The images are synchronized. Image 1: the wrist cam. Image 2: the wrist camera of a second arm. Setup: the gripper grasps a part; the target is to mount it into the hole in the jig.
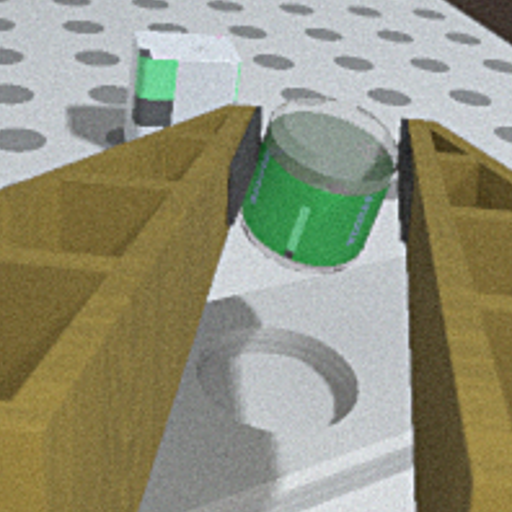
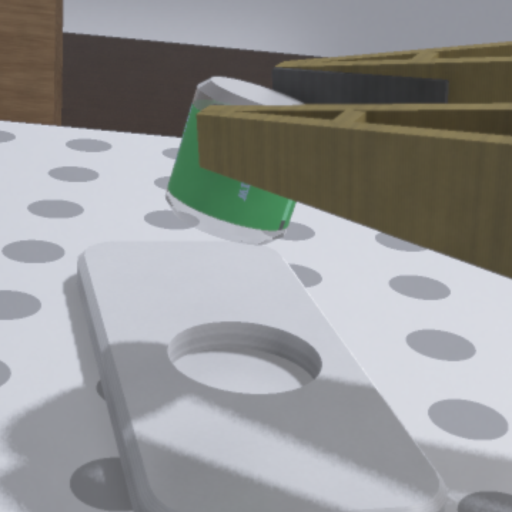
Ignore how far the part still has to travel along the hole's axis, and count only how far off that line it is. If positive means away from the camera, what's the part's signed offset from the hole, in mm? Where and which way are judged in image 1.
+7.5 mm

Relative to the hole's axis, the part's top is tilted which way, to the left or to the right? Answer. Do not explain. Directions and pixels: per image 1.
Right

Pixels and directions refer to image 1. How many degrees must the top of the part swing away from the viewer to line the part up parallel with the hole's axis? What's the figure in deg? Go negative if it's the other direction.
10

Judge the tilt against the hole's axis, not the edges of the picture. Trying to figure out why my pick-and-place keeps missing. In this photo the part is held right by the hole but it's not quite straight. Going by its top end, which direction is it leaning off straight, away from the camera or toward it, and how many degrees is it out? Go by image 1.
Toward the camera, 10°
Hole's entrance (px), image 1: [277, 376]
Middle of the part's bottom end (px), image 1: [298, 235]
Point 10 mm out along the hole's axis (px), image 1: [285, 333]
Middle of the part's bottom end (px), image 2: [222, 223]
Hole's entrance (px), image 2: [245, 355]
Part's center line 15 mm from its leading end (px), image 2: [246, 149]
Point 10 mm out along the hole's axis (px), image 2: [250, 310]
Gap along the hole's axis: 26.9 mm
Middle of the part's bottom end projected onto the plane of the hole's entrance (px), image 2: [210, 346]
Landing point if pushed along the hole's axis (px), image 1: [278, 352]
